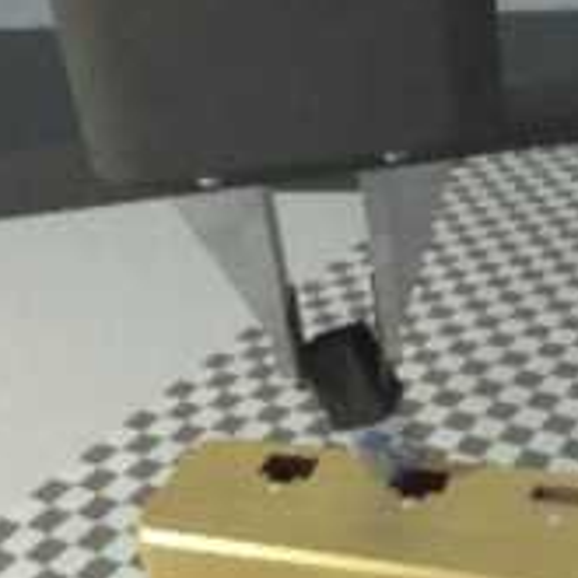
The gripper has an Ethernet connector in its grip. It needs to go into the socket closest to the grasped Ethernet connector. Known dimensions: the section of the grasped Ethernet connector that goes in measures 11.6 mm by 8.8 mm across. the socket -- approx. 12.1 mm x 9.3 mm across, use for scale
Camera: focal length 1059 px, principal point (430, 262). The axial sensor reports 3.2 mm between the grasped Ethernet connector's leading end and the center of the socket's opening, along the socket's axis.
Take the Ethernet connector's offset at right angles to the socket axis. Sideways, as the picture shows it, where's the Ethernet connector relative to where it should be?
Too far left

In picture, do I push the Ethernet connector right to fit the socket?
Yes

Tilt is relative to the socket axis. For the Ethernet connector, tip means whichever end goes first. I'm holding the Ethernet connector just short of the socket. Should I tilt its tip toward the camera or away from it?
Away from the camera.

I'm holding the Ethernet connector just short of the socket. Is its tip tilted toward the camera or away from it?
Toward the camera.

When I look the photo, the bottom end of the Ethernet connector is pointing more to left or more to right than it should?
right

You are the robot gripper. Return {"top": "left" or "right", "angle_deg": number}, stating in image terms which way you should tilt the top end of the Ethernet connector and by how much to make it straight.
{"top": "right", "angle_deg": 19}

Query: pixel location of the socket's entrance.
(419, 480)

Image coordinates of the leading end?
(399, 466)

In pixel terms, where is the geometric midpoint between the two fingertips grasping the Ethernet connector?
(343, 363)

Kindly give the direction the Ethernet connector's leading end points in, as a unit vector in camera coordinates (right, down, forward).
[0.42, 0.86, 0.30]

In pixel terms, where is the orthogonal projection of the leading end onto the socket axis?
(418, 468)

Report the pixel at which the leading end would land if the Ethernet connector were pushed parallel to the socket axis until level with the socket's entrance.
(401, 478)
